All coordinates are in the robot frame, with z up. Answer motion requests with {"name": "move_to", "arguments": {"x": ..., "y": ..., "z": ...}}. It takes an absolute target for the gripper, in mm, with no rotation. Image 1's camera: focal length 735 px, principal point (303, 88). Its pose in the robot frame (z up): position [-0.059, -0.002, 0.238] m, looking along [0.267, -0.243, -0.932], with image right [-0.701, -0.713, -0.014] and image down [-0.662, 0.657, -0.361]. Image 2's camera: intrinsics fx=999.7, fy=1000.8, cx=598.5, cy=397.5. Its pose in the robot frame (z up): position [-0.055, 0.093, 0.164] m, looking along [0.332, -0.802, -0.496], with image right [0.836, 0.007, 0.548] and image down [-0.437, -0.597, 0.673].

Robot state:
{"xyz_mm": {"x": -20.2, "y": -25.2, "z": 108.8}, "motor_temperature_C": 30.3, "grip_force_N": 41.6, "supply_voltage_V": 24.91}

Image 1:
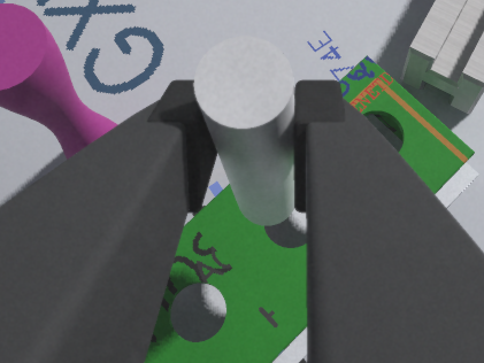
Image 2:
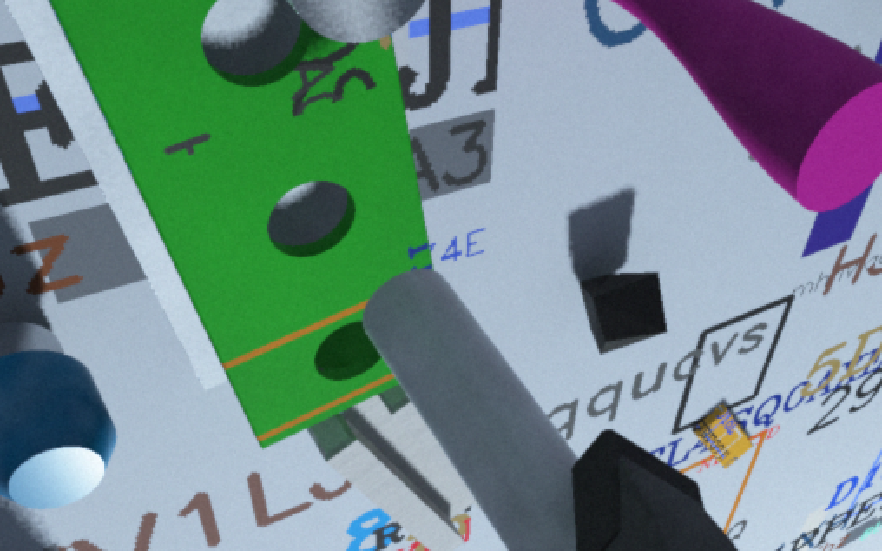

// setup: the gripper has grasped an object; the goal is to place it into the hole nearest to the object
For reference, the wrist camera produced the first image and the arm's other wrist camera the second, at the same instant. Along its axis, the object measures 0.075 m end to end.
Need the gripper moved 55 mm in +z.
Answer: {"name": "move_to", "arguments": {"x": -20.2, "y": -25.2, "z": 163.8}}
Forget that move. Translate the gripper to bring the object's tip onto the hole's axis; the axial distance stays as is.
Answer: {"name": "move_to", "arguments": {"x": -23.8, "y": -28.6, "z": 108.8}}
